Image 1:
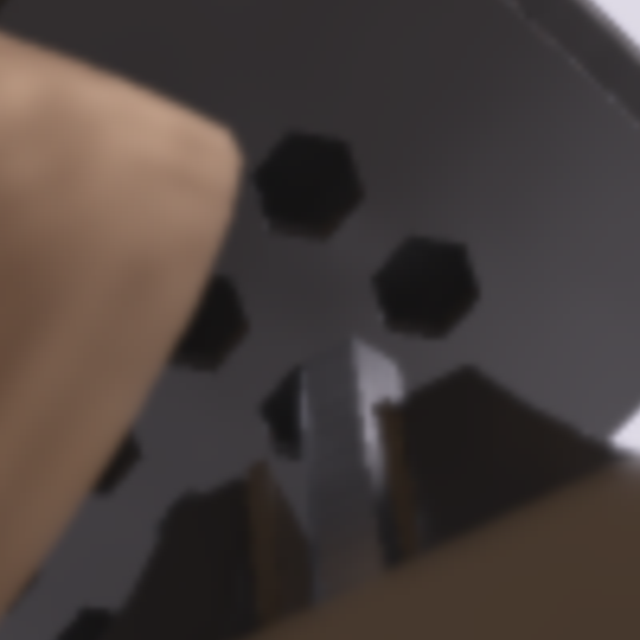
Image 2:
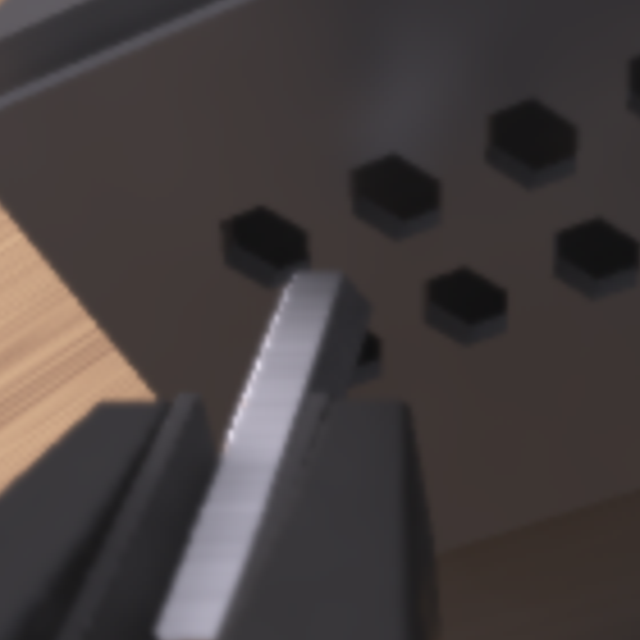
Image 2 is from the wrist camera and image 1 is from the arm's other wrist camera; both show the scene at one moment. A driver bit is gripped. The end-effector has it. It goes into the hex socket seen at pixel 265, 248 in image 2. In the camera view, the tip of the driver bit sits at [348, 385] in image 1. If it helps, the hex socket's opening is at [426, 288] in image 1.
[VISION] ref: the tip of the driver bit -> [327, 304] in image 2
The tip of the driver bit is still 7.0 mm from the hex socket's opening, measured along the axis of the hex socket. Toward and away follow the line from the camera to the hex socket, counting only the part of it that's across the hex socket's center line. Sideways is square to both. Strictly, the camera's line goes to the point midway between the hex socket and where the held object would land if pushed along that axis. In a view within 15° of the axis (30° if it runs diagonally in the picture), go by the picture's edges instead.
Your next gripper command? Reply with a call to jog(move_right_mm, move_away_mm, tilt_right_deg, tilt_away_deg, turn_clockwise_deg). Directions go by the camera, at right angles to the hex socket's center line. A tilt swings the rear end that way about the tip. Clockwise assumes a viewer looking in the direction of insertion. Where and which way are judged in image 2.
jog(-4.6, 3.2, -2, 1, -23)
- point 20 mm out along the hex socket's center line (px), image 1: [474, 421]
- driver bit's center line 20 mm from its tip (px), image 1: [367, 549]
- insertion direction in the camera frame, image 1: [-0.05, -0.54, 0.84]
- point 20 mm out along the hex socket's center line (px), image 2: [166, 443]
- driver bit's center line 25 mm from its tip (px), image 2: [227, 593]
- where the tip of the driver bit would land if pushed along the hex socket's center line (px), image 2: [353, 243]
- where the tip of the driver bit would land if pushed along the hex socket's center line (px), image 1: [337, 340]
